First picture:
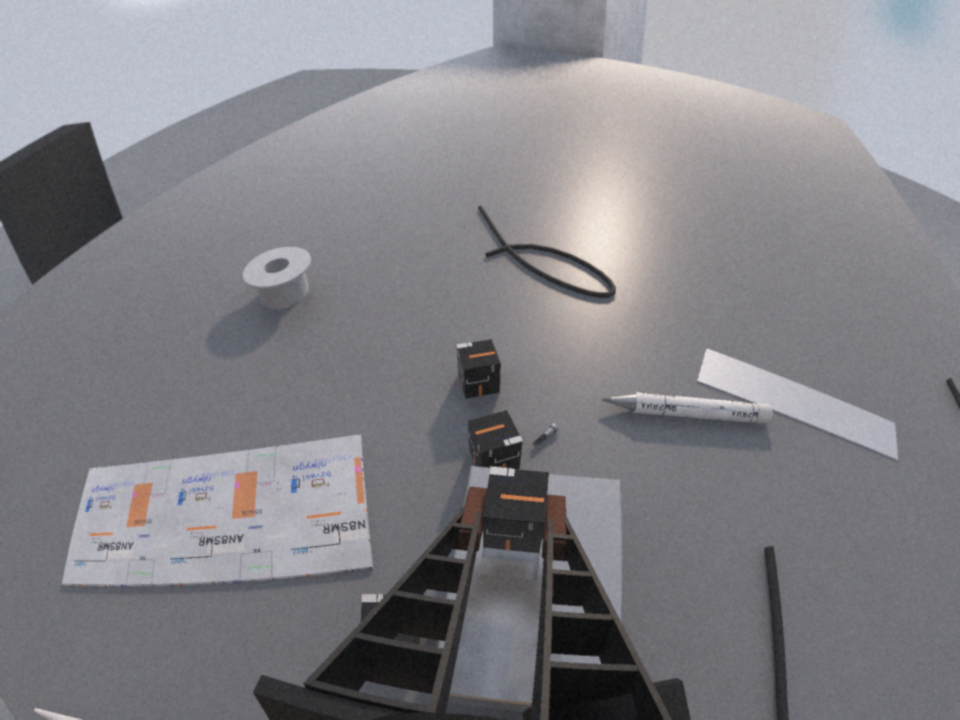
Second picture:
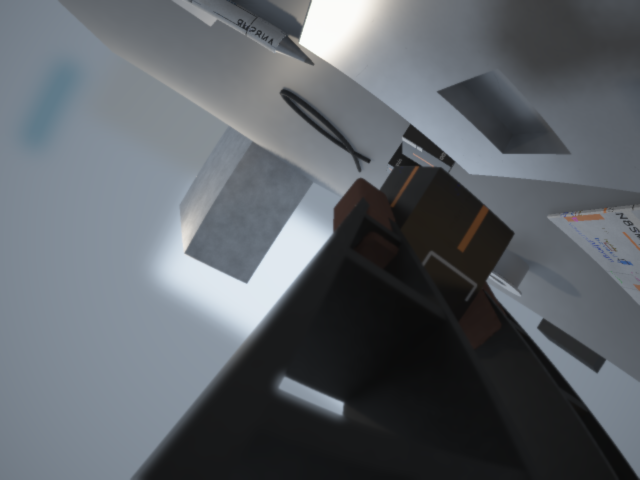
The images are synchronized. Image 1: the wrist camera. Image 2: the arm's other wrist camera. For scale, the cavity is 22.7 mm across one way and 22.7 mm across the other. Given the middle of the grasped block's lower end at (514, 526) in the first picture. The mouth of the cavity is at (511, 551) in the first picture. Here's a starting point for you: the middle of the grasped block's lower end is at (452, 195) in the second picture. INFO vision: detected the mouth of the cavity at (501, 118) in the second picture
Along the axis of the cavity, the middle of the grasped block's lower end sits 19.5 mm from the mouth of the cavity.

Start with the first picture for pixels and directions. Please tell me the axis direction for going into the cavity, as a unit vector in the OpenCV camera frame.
[0.01, 0.72, 0.69]
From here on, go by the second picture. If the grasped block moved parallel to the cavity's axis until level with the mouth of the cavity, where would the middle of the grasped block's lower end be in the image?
(497, 119)
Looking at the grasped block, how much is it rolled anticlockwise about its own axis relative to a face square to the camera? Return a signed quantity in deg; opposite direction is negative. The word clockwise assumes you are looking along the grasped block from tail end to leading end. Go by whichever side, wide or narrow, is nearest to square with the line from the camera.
-28.4
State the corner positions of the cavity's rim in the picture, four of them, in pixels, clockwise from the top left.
(436, 91), (497, 68), (571, 154), (502, 153)
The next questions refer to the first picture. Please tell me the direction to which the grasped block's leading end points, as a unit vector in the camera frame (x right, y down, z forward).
[0.02, 0.72, 0.69]
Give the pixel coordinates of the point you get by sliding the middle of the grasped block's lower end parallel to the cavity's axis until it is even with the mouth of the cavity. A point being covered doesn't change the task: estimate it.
(511, 548)
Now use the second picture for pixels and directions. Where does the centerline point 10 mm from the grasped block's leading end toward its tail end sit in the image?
(425, 239)
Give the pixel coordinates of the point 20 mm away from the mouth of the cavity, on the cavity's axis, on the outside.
(454, 198)
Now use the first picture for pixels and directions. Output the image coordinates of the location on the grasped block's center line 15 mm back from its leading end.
(515, 506)
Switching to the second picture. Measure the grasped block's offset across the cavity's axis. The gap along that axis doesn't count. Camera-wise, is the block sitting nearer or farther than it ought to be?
farther
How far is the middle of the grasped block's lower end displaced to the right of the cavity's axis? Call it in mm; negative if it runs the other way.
-0.6
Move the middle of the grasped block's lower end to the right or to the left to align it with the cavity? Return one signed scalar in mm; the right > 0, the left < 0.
0.6
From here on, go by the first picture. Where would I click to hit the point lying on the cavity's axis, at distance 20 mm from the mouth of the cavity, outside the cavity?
(513, 528)
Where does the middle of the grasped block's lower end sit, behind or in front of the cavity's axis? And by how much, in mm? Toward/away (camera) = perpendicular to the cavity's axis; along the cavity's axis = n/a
1.3 mm behind
